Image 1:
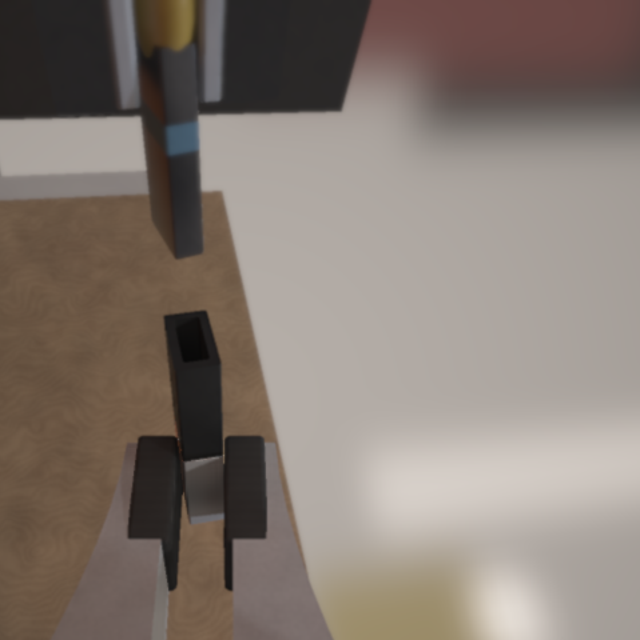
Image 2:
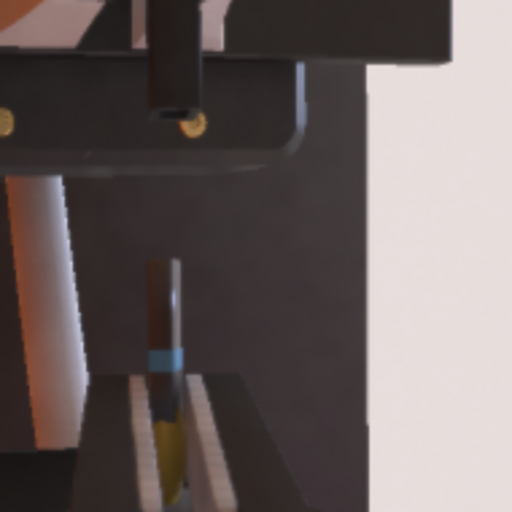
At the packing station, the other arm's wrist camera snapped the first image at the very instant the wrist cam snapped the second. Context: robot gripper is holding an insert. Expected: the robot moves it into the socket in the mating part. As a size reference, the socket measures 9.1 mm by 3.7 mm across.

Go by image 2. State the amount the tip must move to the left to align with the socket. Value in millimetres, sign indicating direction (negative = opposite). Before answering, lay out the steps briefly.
Tip at (163, 260), socket at (173, 115)
Gap along the axis ≈ 18.6 mm
Pushed straight in, it lands at (162, 119)
Its miss has a component of 11.5 px to the left
Scale that way ≈ 7.69 px/mm
Offset = 11.5 / 7.69 = 1.5 mm
Answer: -1.5
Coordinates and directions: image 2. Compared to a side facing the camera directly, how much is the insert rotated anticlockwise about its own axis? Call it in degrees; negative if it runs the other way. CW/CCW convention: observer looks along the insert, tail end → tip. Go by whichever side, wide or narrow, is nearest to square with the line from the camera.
7
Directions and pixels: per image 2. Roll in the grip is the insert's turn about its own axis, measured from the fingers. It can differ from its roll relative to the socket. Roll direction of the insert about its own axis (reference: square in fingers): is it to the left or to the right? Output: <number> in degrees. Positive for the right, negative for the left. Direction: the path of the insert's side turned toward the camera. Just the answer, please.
-11
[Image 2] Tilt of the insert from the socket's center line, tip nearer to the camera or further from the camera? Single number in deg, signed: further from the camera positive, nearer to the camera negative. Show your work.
If it were straight, the insert would be seen about 89° from end-on
It's seen about 88° from end-on
Its tail end leans 89 - 88 = 1° nearer to the camera, so its tip points further from the camera
Answer: 1
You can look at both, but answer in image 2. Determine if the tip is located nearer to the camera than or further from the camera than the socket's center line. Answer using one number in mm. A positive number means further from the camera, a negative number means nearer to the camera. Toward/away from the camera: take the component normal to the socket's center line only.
3.7
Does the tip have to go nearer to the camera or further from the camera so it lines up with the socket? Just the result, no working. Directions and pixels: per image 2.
Nearer
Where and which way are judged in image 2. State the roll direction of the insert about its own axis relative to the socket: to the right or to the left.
Left
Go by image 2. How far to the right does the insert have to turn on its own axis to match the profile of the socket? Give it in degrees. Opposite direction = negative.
11
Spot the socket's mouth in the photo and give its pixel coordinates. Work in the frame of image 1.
(191, 338)
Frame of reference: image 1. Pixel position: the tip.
(177, 237)
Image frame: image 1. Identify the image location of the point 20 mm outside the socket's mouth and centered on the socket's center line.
(182, 207)
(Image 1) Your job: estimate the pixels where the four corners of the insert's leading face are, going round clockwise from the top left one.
(152, 222), (178, 216), (203, 253), (175, 260)
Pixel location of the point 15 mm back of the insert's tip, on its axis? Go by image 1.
(166, 100)
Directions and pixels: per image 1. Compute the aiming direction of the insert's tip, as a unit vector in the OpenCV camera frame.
[0.01, 0.70, 0.72]
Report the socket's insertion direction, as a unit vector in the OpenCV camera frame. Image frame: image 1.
[0.01, 0.69, 0.73]
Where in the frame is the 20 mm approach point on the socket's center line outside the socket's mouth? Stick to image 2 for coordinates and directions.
(175, 270)
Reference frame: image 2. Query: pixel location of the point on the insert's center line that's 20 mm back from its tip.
(166, 411)
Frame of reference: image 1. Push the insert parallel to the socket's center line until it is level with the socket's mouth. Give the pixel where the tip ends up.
(186, 358)
